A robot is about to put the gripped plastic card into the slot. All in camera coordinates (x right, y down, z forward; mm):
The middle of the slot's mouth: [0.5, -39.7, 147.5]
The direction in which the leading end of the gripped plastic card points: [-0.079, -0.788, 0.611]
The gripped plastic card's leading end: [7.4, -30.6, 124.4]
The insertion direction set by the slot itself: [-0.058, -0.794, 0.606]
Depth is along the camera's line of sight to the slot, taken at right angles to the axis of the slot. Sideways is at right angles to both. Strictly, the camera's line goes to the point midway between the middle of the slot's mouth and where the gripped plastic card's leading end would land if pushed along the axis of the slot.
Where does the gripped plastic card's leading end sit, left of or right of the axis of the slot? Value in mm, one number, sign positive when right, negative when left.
7.1

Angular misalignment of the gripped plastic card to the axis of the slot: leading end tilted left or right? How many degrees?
left, 1°

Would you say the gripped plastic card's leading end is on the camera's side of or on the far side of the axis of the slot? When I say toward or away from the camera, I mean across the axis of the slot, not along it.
camera's side
